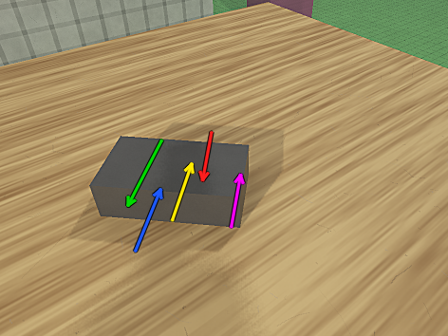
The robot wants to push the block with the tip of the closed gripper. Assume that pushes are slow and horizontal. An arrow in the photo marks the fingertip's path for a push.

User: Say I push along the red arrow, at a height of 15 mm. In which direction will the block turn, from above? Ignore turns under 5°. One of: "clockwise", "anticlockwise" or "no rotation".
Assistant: clockwise
